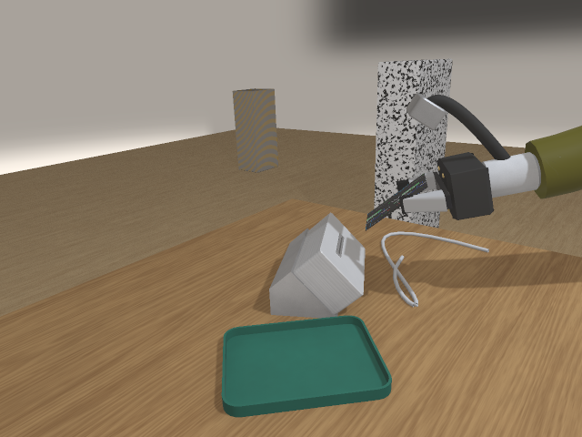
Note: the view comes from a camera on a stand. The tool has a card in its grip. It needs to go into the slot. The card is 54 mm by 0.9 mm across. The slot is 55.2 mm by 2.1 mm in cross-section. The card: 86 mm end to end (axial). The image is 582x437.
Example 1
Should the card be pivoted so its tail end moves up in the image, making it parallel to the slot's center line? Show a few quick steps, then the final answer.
Leading end at (366, 222)
50 mm back along its center line: (400, 198)
If it were straight, that would be at (399, 196)
The difference has a component of 2.1 px down in the image
At about 0.85 px/mm, that's 2.1 / 0.85 = 2.5 mm
Its tail end leans asin(2.5 / 50) = 3° that way, so its leading end points up in the image
Answer: Yes

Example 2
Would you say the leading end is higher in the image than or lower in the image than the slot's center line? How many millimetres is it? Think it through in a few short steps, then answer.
Leading end at (366, 222), slot at (340, 244)
Gap along the axis ≈ 43.8 mm
Pushed straight in, it lands at (339, 243)
Its miss has a component of 1.4 px up in the image
Scale that way ≈ 0.8 px/mm
Offset = 1.4 / 0.8 = 1.7 mm
Answer: 1.7 mm higher

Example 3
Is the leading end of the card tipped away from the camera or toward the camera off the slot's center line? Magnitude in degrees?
2° away
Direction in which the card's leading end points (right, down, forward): [-0.72, 0.57, 0.39]
